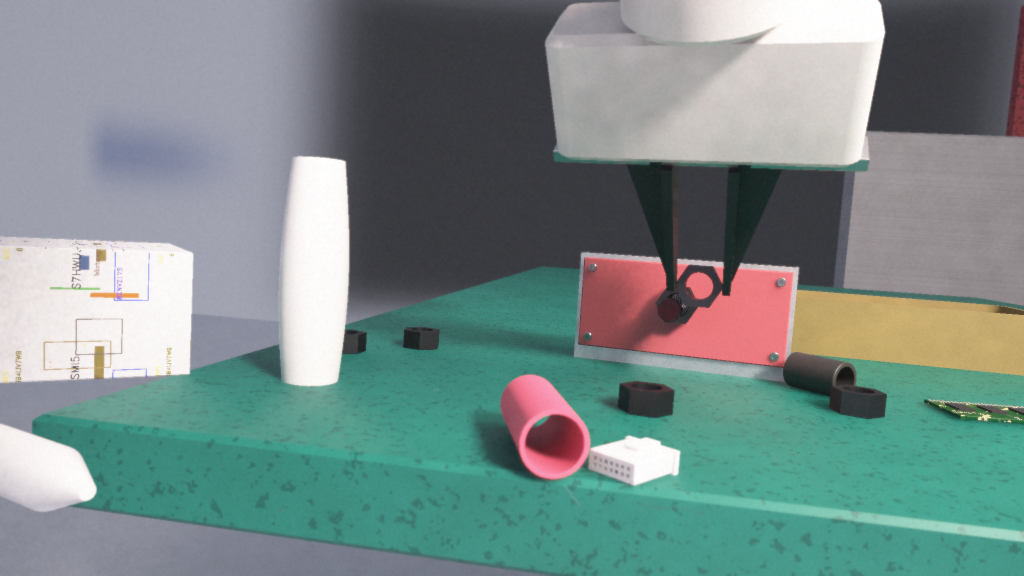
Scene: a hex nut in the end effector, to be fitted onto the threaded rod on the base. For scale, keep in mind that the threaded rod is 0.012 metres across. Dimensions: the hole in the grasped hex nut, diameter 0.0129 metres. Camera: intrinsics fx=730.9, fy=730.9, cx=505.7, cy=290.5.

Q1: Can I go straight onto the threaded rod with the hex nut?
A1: Not yet. Move the hex nut 14 mm left and 12 mm down in the image. Then slide it straight on.
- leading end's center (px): (700, 285)
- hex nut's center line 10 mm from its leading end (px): (698, 286)
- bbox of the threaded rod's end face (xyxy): [657, 298, 681, 321]
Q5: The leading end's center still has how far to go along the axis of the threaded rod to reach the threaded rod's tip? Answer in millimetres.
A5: Hard to tell from nearly end-on: probably 0 to 21 mm. A side view would help.
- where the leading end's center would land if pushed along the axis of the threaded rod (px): (700, 285)
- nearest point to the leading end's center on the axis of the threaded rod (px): (669, 310)
